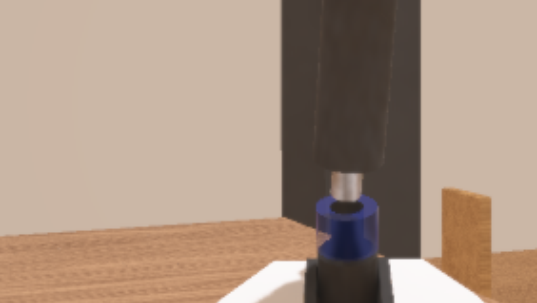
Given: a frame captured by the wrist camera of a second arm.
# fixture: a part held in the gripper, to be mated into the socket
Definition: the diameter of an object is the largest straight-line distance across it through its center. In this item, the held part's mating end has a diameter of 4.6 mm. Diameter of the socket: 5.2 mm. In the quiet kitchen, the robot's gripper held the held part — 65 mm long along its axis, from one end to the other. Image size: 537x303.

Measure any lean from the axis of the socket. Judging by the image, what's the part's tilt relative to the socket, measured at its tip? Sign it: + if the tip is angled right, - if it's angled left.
-5°

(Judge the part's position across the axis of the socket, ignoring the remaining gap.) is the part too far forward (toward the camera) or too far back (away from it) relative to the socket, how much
too far forward, 3.0 mm

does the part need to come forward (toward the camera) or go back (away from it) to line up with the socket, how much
back, 3.0 mm
